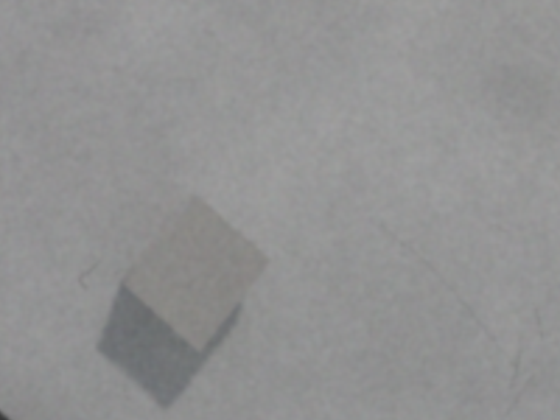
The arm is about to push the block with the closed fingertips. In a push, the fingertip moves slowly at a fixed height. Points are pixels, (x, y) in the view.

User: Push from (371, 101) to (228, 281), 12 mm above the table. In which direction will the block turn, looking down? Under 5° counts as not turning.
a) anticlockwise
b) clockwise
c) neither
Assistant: b
